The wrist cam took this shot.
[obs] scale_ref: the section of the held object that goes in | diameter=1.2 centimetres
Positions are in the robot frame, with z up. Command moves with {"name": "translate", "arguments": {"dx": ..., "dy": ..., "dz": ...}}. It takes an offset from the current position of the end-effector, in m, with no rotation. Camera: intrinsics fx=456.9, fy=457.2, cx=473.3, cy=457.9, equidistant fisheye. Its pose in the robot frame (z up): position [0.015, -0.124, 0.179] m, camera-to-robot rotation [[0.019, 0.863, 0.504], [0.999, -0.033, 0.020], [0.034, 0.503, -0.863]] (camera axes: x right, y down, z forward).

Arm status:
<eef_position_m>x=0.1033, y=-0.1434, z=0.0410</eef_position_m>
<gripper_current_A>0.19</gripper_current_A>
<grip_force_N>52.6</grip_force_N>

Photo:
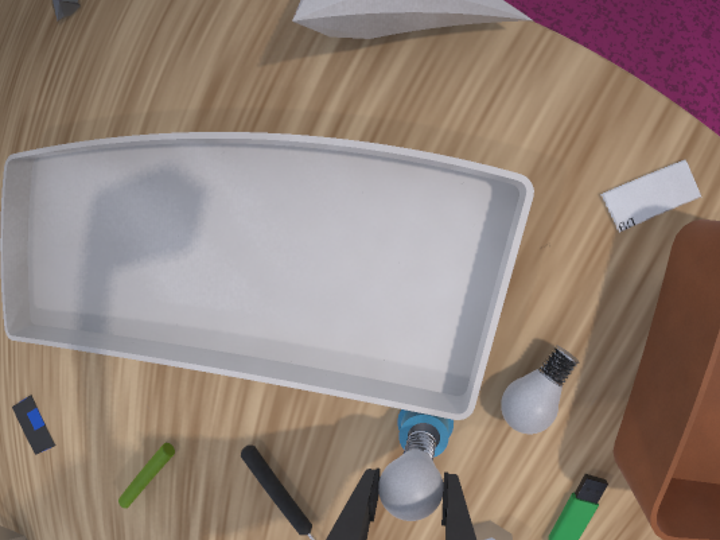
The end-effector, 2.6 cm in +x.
{"name": "translate", "arguments": {"dx": 0.0260, "dy": 0.0000, "dz": 0.0000}}
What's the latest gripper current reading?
0.19 A
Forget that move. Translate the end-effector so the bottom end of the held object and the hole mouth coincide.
{"name": "translate", "arguments": {"dx": 0.0005, "dy": 0.0004, "dz": -0.0042}}
